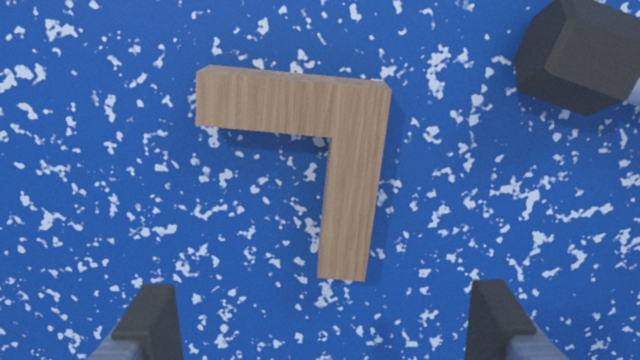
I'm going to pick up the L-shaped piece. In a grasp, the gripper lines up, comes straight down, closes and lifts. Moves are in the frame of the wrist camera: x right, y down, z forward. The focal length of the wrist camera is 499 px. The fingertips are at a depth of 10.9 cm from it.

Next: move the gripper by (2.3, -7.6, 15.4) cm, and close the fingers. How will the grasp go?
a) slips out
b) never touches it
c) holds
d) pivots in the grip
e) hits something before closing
e

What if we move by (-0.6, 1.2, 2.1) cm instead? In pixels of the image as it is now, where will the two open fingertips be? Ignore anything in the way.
(181, 353) and (419, 350)

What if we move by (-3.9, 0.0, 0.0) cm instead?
(3, 334) and (288, 330)
